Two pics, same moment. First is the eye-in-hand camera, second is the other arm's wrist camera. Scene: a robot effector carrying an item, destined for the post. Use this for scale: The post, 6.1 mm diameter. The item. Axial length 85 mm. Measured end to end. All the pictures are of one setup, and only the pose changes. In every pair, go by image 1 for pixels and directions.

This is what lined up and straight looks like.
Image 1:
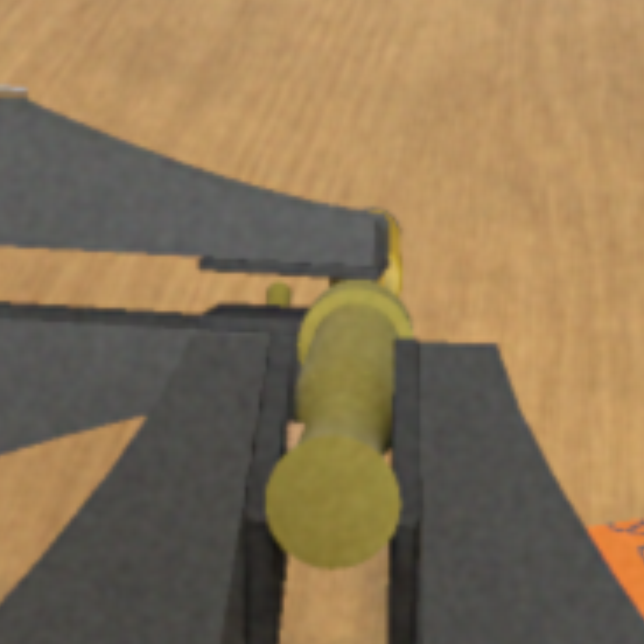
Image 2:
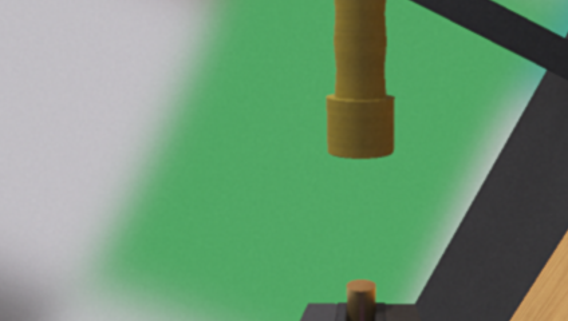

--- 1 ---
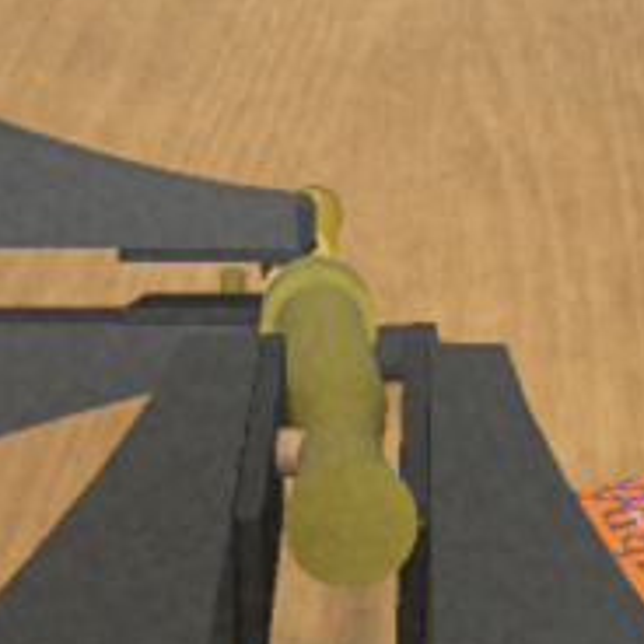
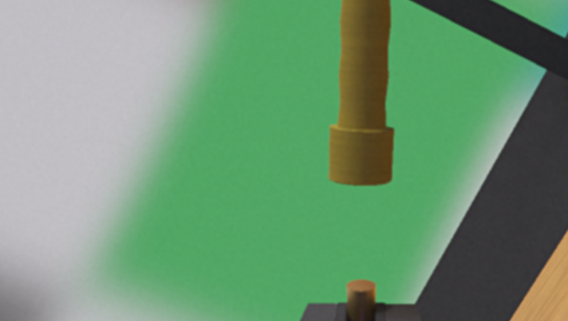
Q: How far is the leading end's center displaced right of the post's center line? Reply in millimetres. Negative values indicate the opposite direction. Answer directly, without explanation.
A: 4.4
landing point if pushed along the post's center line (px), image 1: x=320, y=288
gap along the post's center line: 21.4 mm

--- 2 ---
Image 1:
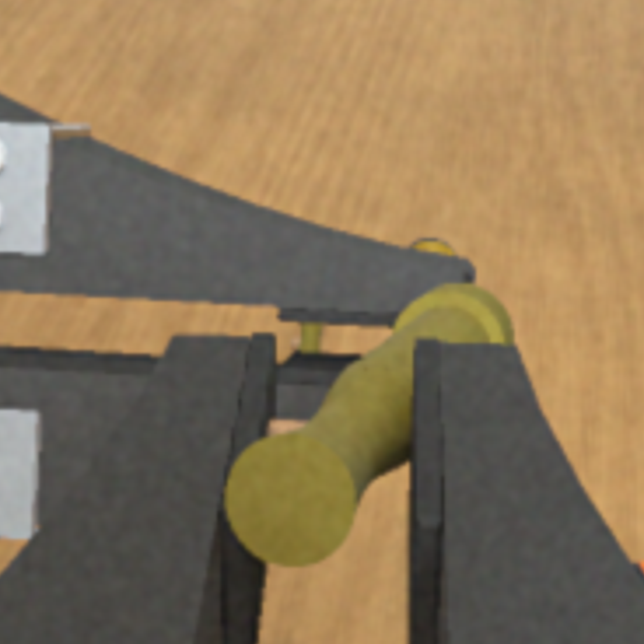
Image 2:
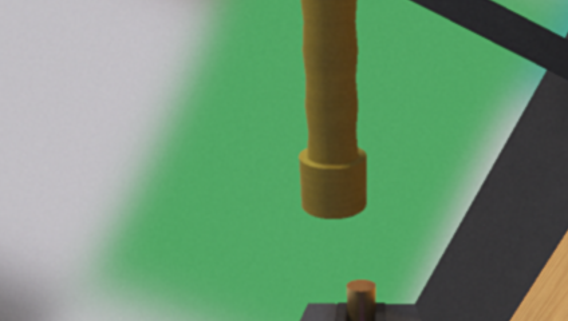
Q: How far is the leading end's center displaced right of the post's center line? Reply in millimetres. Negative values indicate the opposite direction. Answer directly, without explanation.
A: 0.2
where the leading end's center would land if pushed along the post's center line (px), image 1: x=454, y=319
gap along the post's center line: 17.3 mm
